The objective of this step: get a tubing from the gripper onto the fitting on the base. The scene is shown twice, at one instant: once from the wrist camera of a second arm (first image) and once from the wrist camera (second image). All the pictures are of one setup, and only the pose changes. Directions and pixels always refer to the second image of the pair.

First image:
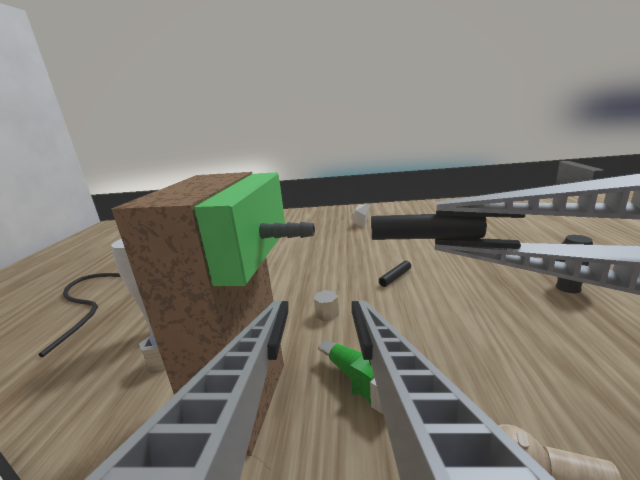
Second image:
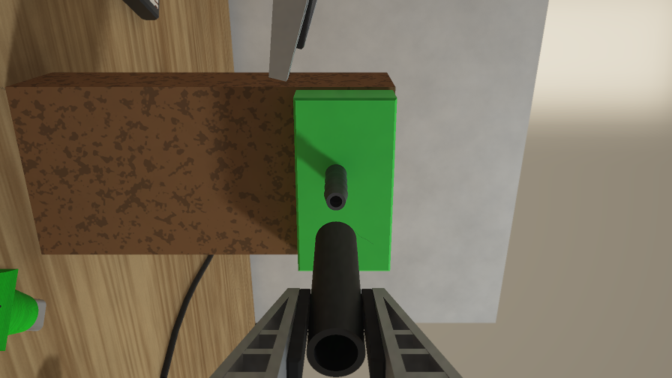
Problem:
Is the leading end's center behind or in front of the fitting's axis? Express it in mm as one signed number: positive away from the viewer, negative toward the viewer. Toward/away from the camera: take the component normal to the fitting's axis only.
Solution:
0.0
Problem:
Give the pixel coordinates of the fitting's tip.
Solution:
[336, 201]
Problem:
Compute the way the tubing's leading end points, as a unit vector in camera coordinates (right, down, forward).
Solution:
[0.00, -0.36, 0.93]

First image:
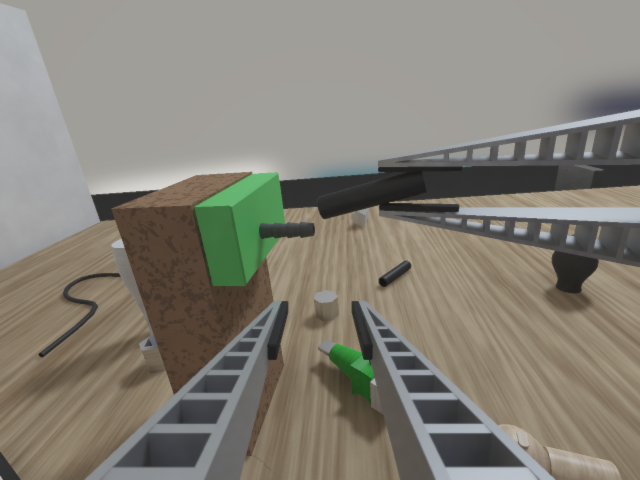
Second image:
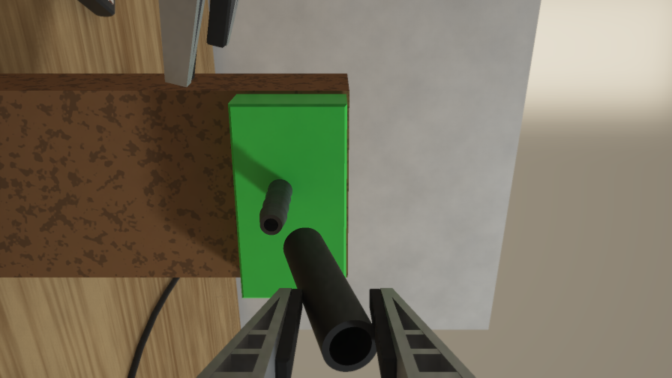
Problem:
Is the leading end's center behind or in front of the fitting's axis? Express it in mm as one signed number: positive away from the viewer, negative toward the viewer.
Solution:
2.7
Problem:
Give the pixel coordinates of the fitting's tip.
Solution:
[271, 225]
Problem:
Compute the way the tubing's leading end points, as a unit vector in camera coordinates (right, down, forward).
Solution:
[-0.24, -0.29, 0.92]

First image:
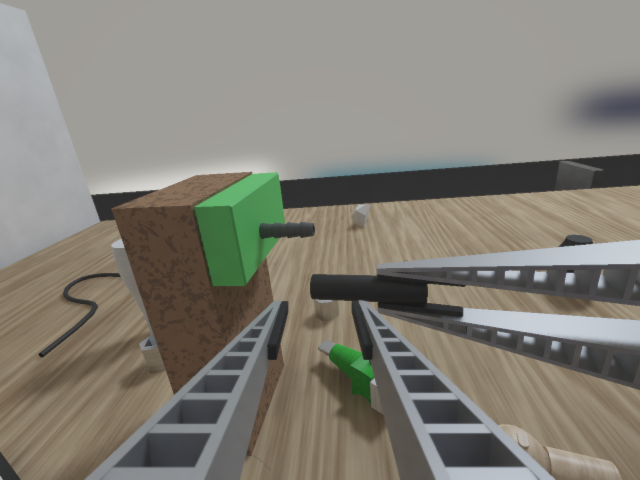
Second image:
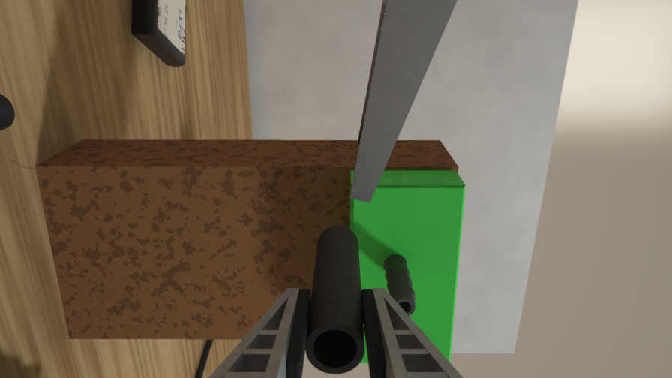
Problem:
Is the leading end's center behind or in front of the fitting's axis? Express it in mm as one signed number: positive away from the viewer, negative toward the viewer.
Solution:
-23.0
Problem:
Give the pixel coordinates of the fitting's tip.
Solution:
[404, 307]
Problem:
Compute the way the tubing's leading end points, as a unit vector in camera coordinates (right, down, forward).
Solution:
[0.01, -0.31, 0.95]

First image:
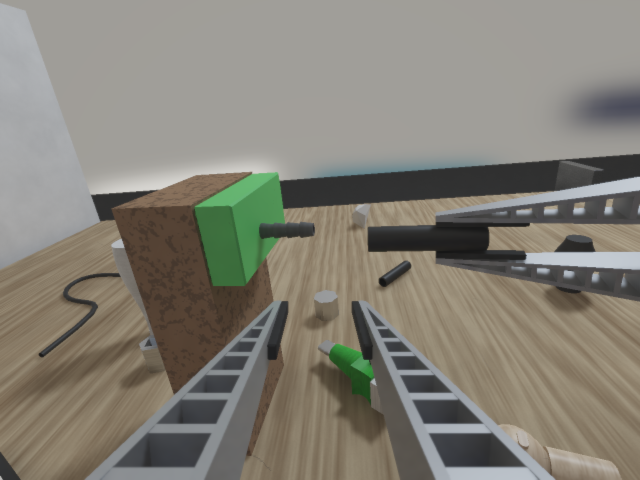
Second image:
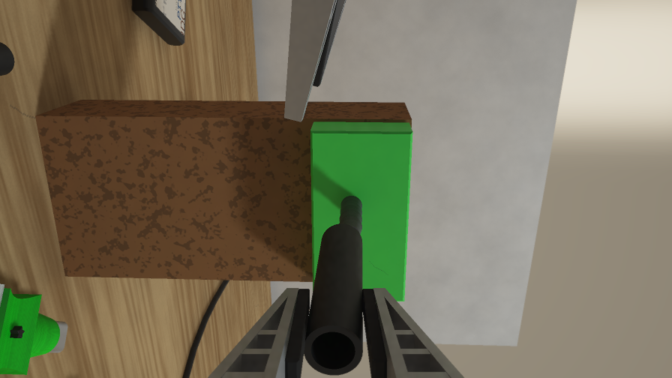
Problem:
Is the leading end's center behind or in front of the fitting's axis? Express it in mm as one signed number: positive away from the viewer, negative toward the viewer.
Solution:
-9.3
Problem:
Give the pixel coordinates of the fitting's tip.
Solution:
[350, 234]
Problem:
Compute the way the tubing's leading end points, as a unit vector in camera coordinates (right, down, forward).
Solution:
[0.04, -0.33, 0.94]

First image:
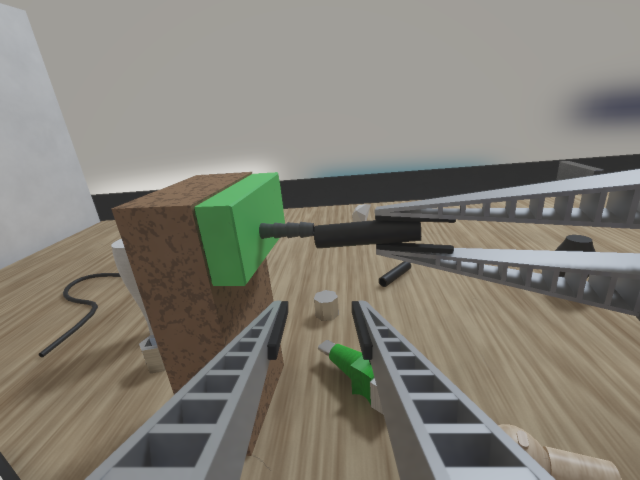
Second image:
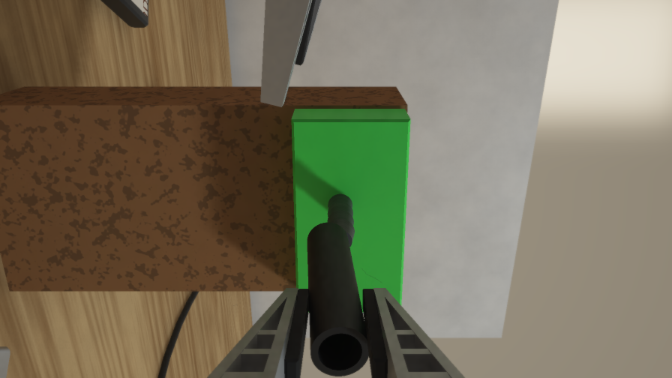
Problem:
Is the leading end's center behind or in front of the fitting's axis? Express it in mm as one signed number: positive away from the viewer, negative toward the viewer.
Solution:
-0.7
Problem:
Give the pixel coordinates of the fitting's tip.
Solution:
[340, 241]
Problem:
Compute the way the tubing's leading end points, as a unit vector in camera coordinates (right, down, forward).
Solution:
[-0.06, -0.35, 0.94]

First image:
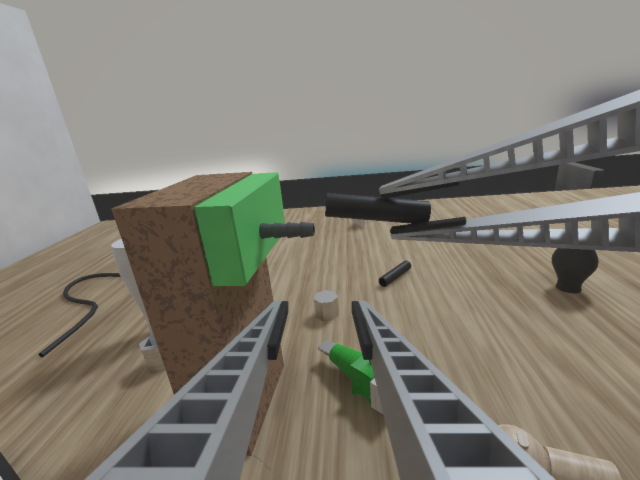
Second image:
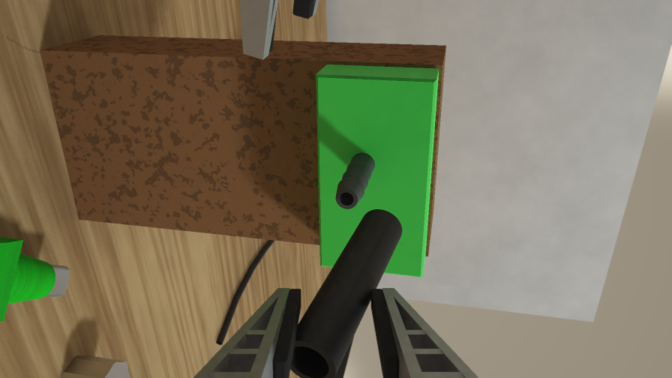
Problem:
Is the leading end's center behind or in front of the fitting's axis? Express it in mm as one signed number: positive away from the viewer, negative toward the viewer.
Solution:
0.8
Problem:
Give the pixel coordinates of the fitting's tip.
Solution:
[346, 199]
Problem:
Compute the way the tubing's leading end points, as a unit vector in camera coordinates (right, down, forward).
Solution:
[0.36, -0.49, 0.79]
